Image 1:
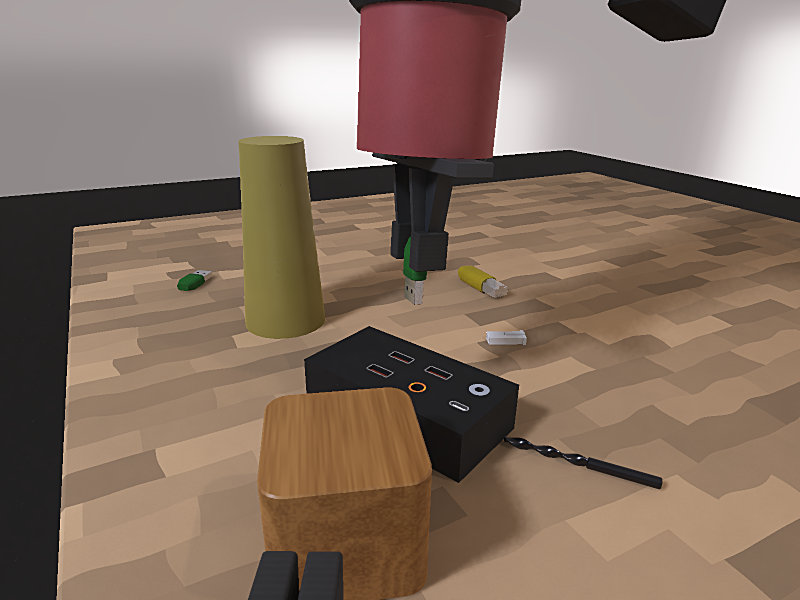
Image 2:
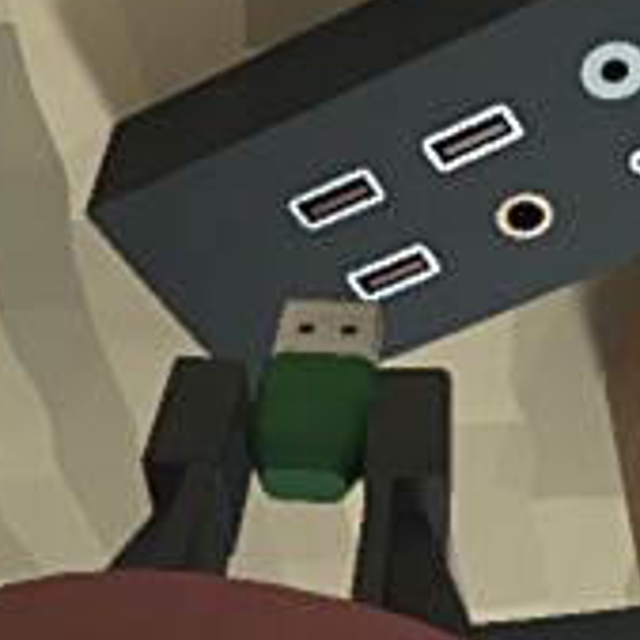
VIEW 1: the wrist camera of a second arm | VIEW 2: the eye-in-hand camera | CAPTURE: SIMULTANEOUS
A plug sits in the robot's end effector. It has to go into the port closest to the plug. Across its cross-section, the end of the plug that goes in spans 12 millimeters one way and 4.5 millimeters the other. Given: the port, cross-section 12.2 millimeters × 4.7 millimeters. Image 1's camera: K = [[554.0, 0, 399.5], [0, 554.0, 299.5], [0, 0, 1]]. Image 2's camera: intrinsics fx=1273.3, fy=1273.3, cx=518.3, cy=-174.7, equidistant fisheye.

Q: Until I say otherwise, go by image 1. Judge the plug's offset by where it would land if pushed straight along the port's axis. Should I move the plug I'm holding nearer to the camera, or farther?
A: I should move it nearer.
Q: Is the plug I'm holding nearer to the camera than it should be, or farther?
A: It's farther than it should be.
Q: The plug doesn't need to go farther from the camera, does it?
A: No, it doesn't.
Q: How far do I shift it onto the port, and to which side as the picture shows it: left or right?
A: 5.2 mm to the left
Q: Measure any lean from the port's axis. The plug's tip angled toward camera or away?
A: toward
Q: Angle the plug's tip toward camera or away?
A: away
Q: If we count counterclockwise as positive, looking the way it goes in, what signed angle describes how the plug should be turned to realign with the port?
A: 28.3°
